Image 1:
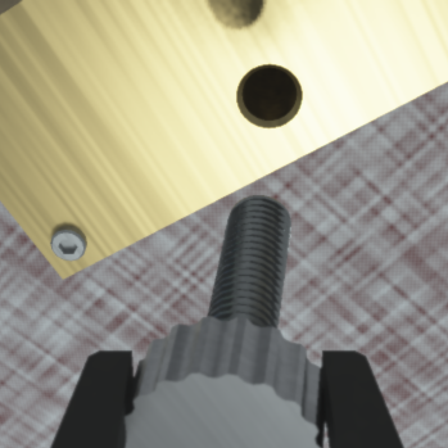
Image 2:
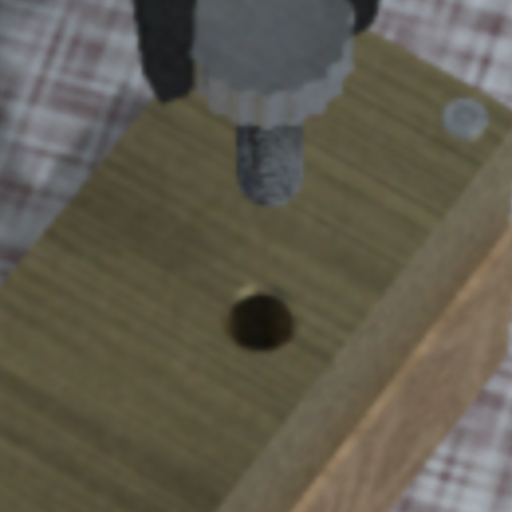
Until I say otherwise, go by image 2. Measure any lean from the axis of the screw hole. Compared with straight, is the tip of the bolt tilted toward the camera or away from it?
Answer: The tip is tilted 6° away from the camera.
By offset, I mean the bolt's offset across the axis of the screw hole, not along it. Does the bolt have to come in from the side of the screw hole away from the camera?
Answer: No
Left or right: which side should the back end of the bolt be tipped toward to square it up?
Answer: Right
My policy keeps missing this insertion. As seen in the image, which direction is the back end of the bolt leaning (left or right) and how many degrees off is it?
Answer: Left, 2 degrees
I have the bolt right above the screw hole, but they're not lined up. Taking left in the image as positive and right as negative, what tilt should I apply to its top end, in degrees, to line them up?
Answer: -2°
